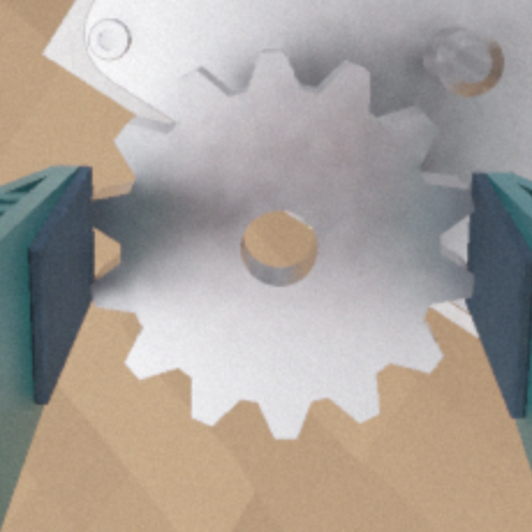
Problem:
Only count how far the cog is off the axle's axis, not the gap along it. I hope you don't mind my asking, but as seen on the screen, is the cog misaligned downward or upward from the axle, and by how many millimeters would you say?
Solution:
Downward, 22.7 mm

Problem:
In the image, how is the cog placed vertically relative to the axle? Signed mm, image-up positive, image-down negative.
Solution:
-22.7 mm

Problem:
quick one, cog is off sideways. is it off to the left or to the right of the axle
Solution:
to the left

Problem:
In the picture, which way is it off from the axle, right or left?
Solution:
left
